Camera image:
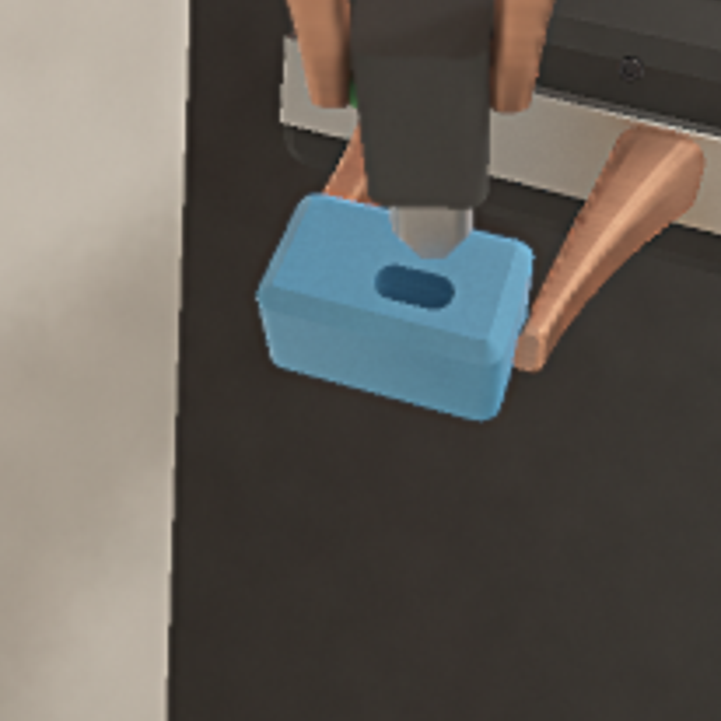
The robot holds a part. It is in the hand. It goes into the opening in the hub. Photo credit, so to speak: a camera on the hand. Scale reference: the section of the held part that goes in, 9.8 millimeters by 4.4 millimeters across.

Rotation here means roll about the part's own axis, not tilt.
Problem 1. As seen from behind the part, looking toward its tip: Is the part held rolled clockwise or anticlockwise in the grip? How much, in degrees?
clockwise, 2 degrees
